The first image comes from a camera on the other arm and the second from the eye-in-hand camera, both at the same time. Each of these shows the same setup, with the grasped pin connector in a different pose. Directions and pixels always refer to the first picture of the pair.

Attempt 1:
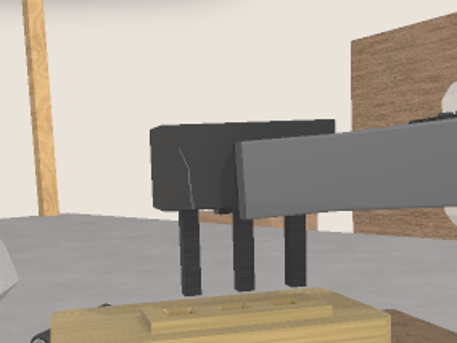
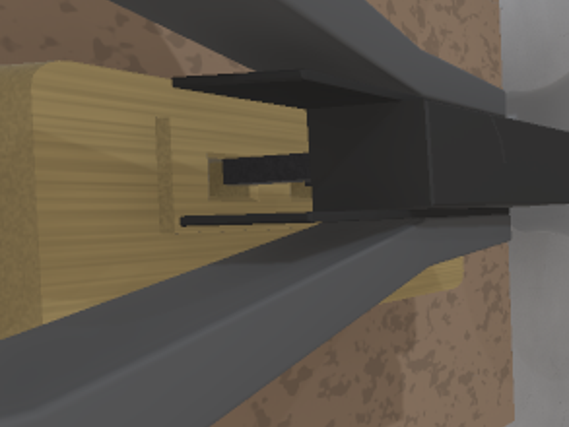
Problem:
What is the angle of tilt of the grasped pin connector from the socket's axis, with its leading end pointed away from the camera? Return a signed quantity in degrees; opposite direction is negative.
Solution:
1

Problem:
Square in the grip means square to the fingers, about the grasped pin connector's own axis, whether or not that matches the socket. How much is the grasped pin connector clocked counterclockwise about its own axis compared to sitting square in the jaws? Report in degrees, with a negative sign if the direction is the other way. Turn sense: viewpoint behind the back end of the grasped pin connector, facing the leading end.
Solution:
0
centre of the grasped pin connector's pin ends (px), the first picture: (244, 289)
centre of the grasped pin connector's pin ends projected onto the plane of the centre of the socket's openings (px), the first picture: (245, 306)
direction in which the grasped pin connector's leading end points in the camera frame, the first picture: [0.05, 0.99, 0.15]

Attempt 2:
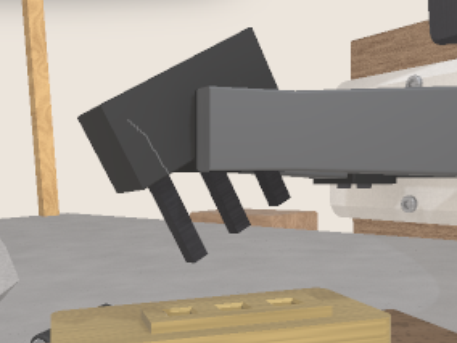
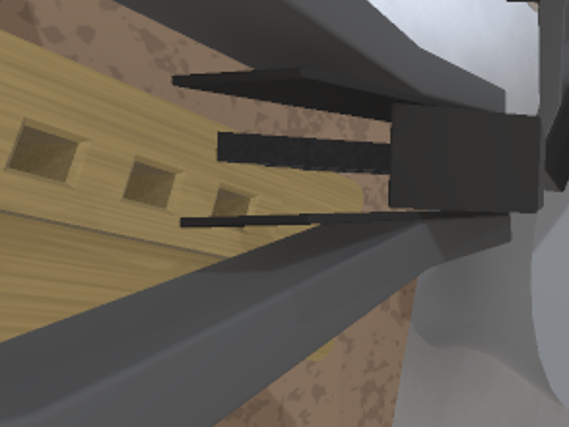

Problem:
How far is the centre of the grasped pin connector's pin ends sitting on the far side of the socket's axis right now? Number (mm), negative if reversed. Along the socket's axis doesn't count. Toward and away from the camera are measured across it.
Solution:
-4

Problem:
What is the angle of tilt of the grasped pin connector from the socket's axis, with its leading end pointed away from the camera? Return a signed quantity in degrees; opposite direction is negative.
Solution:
11

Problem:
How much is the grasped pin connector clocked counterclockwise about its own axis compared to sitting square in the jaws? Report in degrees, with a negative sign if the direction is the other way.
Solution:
1
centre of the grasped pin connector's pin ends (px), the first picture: (240, 229)
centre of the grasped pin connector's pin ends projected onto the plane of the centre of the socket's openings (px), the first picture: (243, 309)
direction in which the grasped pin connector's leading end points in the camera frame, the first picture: [0.45, 0.86, 0.25]
